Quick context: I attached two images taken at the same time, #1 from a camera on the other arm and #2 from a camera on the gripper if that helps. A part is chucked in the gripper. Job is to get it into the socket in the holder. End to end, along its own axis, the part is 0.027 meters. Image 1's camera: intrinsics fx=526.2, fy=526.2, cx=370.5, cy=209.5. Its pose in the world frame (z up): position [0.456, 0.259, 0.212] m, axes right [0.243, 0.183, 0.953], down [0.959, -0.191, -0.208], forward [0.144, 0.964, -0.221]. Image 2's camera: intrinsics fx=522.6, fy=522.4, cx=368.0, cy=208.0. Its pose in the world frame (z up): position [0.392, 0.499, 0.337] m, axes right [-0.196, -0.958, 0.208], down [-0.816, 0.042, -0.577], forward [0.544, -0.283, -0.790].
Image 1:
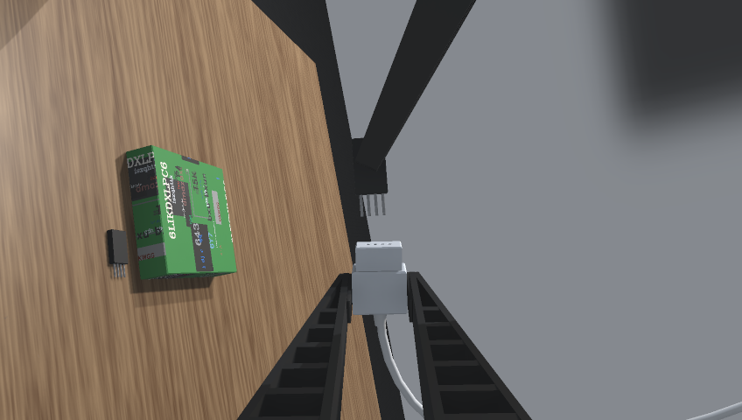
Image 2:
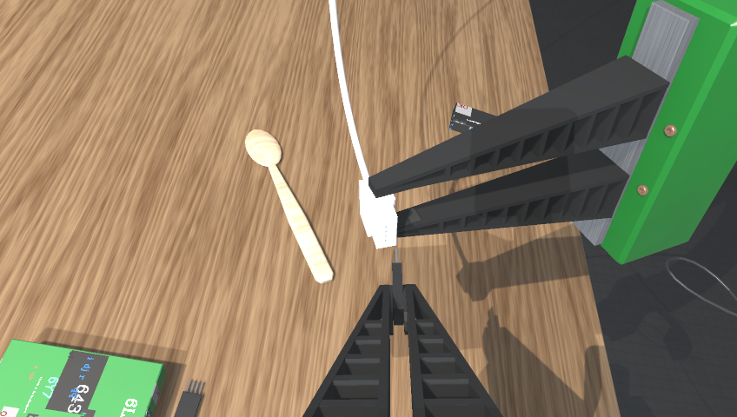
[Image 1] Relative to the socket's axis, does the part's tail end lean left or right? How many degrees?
2.9 degrees left
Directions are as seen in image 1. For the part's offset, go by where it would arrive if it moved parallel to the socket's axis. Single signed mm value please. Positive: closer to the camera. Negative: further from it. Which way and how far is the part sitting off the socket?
1.0
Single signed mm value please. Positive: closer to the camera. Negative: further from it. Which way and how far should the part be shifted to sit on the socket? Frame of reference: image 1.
-1.0
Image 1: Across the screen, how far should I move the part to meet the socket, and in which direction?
1.6 mm to the right
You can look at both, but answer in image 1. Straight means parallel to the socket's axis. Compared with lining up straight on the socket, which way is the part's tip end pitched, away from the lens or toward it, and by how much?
Toward the lens, 14.6°
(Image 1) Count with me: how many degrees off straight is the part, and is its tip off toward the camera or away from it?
14.6 degrees, toward the camera.
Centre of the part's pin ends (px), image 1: (373, 215)
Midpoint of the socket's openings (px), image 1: (378, 244)
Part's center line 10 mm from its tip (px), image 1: (371, 186)
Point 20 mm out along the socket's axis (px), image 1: (377, 187)
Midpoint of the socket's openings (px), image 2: (387, 233)
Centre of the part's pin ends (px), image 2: (396, 255)
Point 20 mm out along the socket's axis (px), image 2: (401, 272)
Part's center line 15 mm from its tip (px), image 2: (397, 288)
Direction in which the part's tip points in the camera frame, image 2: [0.01, -0.72, 0.69]
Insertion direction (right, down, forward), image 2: [-0.24, -0.67, 0.71]
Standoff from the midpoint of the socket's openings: 10.4 mm
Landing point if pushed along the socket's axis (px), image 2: (389, 236)
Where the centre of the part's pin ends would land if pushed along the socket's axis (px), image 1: (373, 245)
